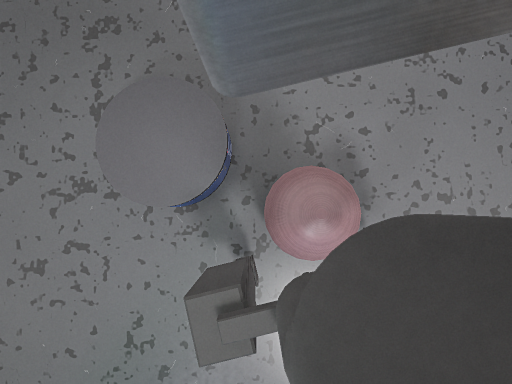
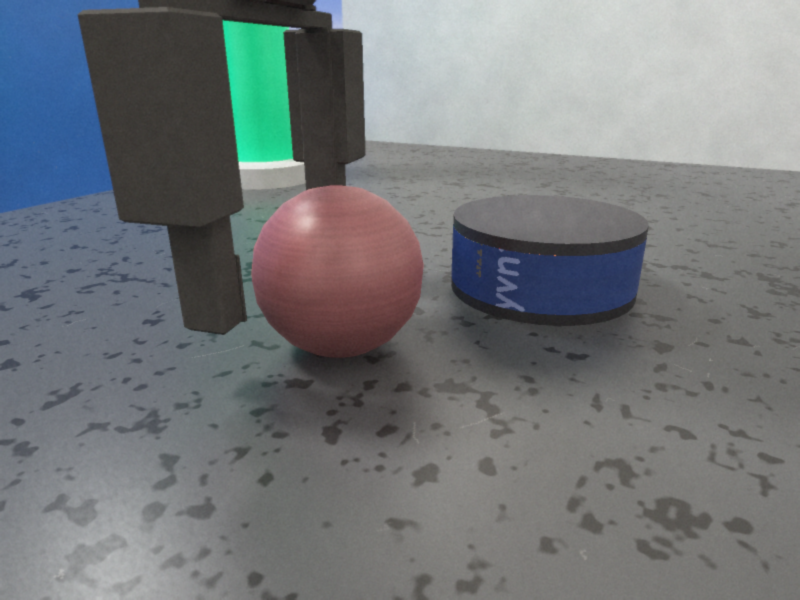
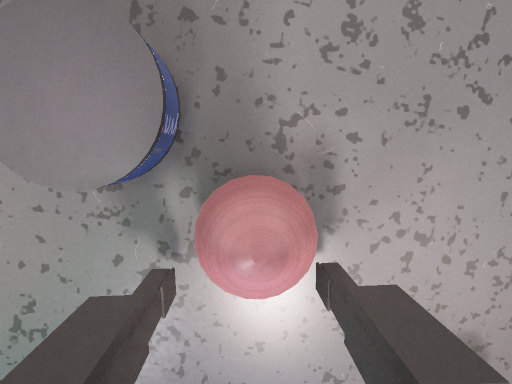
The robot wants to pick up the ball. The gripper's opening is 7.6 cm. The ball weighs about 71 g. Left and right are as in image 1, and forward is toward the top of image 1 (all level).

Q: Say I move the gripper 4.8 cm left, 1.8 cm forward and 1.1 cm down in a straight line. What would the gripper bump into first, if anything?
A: The ball
